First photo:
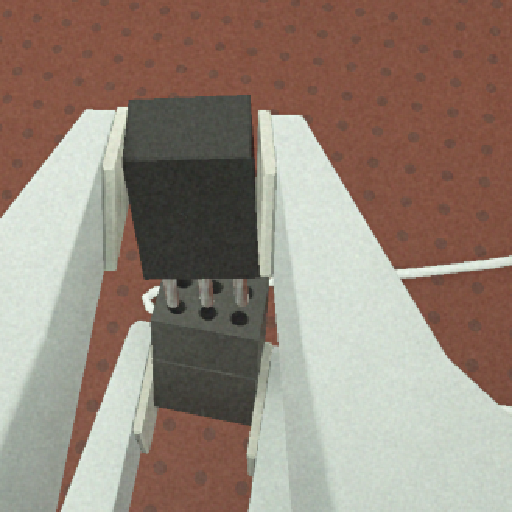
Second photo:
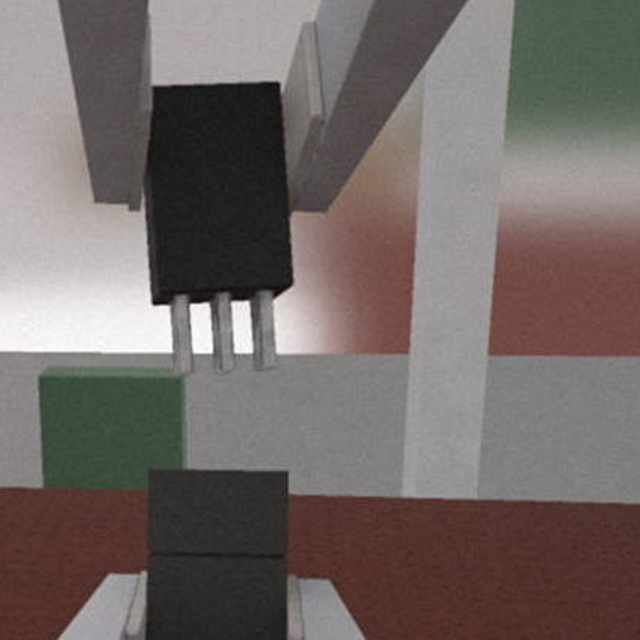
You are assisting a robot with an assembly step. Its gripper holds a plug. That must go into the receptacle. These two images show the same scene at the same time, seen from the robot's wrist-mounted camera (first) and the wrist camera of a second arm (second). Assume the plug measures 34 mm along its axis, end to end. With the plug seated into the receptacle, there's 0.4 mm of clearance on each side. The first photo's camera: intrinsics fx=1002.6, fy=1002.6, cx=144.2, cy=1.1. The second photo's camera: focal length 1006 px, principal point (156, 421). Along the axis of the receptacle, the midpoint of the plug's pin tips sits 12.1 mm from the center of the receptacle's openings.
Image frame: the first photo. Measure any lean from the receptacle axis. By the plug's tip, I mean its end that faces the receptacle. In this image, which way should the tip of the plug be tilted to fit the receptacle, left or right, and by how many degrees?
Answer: Left, 5 degrees
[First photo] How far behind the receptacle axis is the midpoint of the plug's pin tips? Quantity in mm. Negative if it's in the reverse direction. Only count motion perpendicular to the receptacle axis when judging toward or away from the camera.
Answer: -7
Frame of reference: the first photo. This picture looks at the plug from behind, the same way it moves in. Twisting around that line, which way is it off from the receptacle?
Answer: Counterclockwise.
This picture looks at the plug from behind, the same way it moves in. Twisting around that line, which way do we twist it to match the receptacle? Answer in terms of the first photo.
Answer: Clockwise.
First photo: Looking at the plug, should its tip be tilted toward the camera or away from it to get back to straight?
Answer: toward
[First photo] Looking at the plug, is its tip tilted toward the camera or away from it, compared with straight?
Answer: away
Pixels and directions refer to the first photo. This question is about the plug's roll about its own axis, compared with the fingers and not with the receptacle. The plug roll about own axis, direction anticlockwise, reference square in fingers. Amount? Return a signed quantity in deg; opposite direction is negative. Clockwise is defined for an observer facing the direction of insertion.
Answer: 0
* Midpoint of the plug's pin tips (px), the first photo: (207, 286)
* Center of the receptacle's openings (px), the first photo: (211, 298)
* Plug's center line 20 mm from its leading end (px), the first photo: (196, 198)
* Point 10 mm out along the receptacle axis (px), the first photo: (211, 258)
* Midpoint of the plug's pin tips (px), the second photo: (224, 371)
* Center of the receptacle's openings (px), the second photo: (219, 470)
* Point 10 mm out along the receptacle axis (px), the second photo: (220, 393)
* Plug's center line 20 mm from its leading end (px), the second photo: (214, 210)
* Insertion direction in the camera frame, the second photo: [-0.02, 1.00, -0.06]
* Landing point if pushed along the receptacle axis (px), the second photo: (223, 469)
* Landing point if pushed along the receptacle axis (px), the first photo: (207, 335)
